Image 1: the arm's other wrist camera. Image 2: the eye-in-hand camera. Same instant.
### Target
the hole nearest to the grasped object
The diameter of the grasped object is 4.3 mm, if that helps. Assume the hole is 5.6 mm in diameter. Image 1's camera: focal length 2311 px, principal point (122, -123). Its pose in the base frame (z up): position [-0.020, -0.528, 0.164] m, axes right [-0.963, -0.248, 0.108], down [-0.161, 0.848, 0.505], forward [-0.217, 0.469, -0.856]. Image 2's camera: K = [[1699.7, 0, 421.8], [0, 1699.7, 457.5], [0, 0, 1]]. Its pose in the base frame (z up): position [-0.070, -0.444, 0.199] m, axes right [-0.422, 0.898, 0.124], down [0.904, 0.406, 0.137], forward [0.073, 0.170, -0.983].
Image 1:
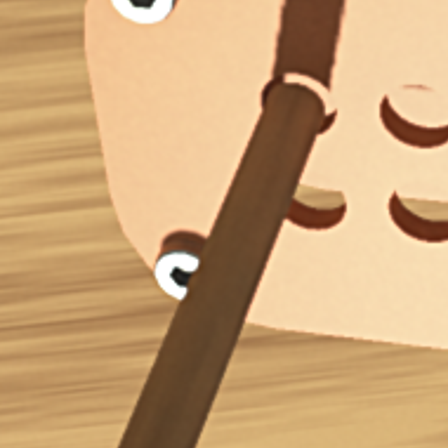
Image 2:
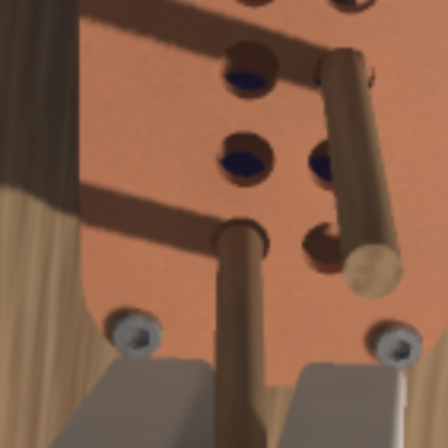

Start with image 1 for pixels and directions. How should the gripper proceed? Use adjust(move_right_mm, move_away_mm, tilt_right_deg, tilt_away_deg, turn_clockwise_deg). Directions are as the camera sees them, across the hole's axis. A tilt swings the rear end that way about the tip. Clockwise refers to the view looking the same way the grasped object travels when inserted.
adjust(0.1, 0.0, 0, 0, 0)
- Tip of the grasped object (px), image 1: (296, 106)
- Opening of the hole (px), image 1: (298, 106)
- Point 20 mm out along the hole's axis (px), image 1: (220, 297)
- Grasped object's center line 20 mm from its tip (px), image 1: (217, 298)
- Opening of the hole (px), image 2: (240, 243)
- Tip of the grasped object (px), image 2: (239, 245)
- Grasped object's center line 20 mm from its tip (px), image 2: (239, 344)
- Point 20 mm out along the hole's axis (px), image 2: (241, 342)
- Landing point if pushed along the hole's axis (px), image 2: (239, 244)
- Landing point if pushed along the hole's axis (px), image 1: (296, 105)
